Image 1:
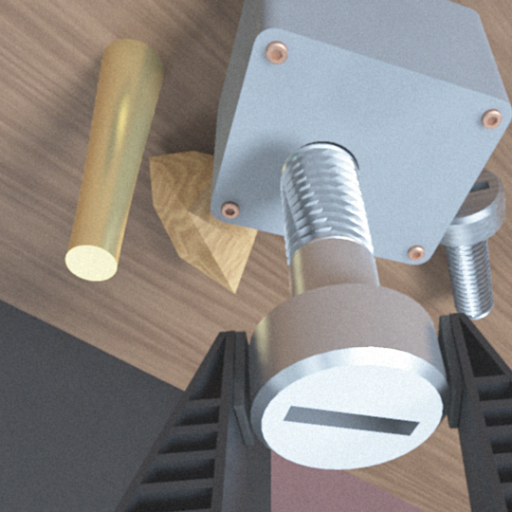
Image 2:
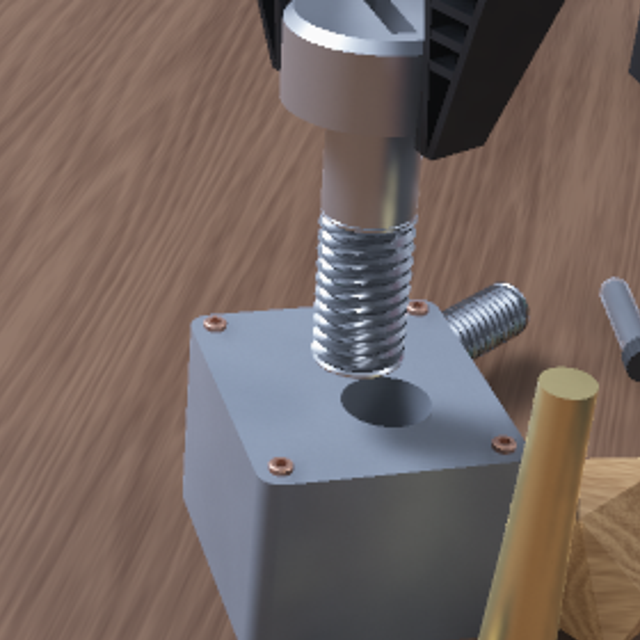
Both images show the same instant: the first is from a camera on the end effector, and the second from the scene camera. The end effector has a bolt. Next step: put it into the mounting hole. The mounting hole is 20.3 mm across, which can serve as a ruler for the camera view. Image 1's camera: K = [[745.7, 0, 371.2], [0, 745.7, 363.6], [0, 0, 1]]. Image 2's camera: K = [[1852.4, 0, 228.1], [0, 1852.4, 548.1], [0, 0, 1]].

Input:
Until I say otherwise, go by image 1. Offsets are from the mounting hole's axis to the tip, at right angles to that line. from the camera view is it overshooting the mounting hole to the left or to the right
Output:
to the left
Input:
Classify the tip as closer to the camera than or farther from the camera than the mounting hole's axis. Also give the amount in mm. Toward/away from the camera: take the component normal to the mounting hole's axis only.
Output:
closer, 11 mm
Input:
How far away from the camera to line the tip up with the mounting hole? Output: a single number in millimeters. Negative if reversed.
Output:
11
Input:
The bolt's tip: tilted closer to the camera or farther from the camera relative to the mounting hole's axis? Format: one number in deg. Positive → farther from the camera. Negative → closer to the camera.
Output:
0
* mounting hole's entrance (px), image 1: (322, 172)
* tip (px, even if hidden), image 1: (319, 175)
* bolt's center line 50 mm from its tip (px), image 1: (339, 322)
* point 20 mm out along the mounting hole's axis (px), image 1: (326, 220)
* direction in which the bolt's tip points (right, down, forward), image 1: [-0.13, -0.77, 0.62]
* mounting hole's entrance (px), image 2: (386, 401)
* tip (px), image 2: (357, 357)
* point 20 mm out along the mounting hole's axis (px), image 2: (396, 322)
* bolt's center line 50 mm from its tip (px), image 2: (374, 134)
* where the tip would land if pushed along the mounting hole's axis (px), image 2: (350, 417)
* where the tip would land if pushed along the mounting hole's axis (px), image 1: (317, 139)
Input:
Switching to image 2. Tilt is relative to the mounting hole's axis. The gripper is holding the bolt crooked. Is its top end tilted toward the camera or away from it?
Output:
away
